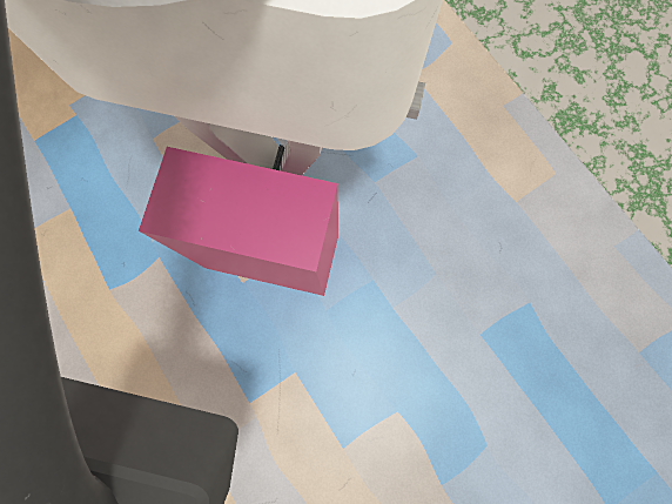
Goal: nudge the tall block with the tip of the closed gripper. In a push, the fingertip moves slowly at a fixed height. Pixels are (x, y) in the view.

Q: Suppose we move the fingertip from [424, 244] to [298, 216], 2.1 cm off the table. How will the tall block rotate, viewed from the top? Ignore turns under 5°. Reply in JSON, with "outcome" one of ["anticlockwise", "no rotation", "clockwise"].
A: {"outcome": "anticlockwise"}
